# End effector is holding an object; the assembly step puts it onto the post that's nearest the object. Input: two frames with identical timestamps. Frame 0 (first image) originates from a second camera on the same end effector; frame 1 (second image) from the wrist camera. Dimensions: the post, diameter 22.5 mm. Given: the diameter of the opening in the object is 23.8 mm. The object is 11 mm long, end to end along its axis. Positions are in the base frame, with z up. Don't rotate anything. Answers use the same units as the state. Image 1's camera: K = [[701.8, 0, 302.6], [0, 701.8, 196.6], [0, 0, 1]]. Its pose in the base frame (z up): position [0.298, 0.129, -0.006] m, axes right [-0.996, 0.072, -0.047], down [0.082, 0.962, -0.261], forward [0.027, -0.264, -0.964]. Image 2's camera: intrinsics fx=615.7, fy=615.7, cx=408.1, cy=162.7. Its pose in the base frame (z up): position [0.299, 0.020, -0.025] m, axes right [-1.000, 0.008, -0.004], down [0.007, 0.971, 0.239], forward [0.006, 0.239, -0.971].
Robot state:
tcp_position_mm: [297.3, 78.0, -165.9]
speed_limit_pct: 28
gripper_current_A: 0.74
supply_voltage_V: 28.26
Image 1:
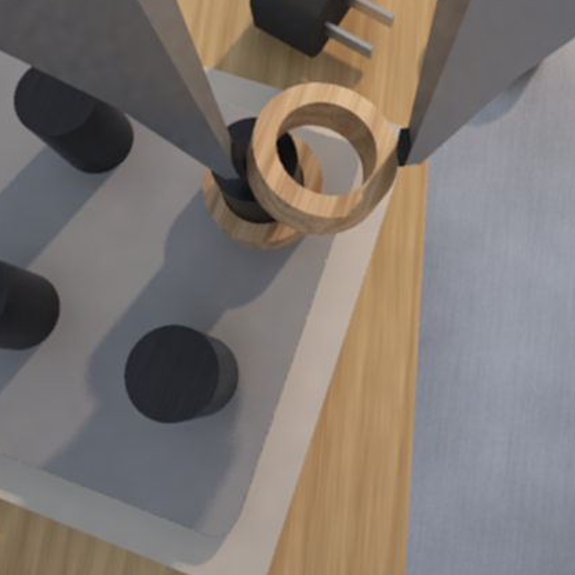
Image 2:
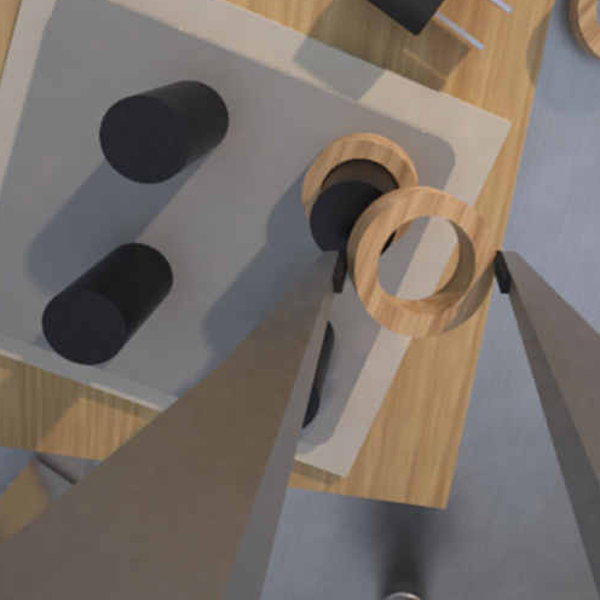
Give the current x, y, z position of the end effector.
[297.3, 78.0, -165.9]
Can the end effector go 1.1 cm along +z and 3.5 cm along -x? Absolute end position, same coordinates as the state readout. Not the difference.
[262.3, 78.0, -154.9]
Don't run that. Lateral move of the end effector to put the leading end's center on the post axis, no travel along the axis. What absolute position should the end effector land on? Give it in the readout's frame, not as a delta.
[312.9, 72.0, -165.9]
